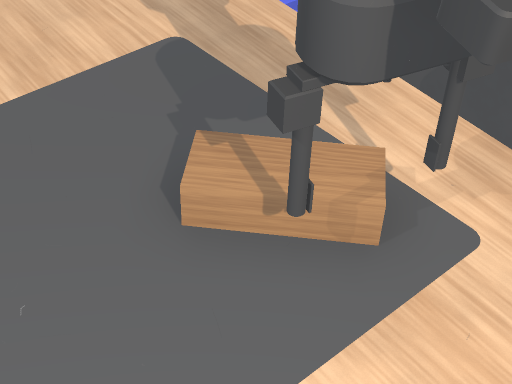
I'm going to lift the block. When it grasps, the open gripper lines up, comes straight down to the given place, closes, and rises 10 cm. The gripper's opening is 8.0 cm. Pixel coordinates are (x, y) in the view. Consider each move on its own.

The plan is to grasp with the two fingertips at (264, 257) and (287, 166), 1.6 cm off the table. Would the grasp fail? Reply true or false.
true

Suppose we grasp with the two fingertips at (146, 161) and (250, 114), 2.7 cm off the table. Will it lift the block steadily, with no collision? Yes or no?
No

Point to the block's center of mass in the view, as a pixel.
(284, 186)

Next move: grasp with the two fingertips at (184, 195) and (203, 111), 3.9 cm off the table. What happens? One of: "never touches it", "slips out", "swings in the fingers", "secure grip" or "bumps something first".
never touches it

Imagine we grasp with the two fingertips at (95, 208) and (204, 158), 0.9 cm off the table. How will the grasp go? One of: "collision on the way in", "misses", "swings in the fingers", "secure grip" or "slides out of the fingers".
collision on the way in

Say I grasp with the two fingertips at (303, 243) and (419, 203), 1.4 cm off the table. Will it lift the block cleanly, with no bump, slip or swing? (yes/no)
no
